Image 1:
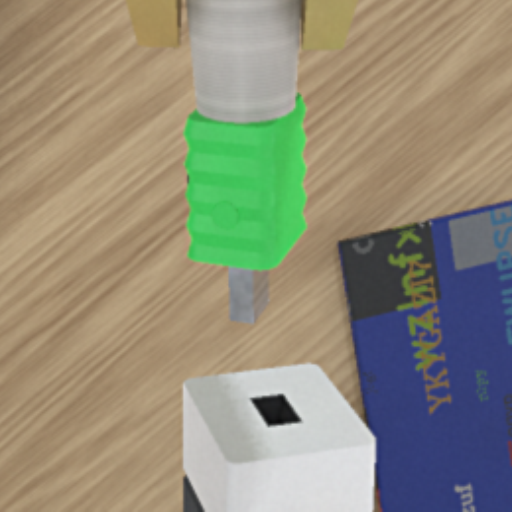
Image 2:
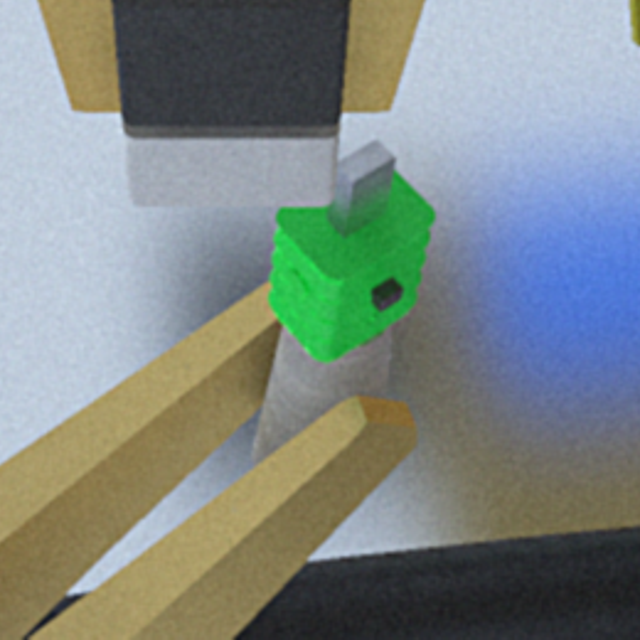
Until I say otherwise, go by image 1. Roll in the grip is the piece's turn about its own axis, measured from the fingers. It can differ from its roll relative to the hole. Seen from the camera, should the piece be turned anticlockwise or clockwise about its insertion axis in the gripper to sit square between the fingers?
Anticlockwise
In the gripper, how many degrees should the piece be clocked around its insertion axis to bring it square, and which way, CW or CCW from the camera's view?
19.6° CCW
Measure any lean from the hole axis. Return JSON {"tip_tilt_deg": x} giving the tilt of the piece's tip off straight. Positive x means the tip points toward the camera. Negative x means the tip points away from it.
{"tip_tilt_deg": -3.1}
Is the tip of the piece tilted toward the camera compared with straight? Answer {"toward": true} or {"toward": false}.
{"toward": false}
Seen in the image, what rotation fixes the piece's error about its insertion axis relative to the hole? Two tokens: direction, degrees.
anticlockwise 37.0
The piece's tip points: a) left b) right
b
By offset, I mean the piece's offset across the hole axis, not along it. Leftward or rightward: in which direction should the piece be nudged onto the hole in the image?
Rightward
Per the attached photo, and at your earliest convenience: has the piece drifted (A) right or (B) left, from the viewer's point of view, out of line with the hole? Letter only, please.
B
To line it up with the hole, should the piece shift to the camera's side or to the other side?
the camera's side
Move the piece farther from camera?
No
